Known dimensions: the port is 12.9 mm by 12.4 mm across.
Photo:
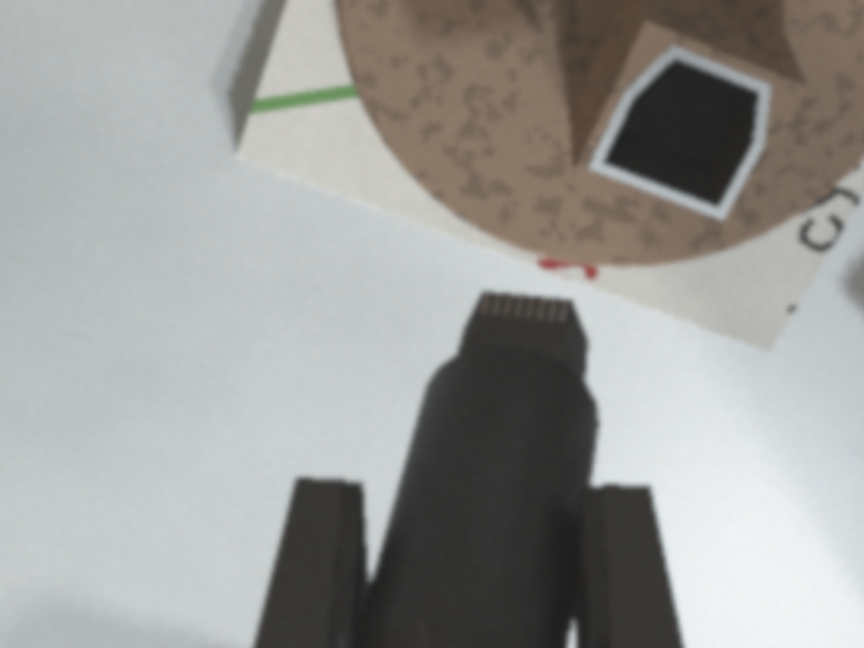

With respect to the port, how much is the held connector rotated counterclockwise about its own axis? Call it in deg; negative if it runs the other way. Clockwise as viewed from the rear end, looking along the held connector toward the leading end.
21
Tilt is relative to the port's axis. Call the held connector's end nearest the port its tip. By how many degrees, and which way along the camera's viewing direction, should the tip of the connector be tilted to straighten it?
6° away from the camera
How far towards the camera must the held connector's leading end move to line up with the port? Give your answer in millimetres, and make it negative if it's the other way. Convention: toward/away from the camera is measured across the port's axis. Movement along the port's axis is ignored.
15.9
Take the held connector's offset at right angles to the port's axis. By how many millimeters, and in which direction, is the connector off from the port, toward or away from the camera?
15.9 mm away from the camera
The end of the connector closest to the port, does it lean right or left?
It leans right.
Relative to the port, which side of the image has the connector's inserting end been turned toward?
Right
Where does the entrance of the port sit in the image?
(688, 131)
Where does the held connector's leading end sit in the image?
(525, 342)
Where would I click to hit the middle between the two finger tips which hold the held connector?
(472, 533)
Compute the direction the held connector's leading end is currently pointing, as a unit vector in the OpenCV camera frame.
[0.15, -0.67, 0.73]
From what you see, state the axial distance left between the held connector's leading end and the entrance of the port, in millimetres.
9.6 mm
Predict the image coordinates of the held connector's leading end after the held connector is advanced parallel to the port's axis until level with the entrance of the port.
(525, 295)
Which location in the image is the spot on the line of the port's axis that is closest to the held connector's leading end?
(698, 172)
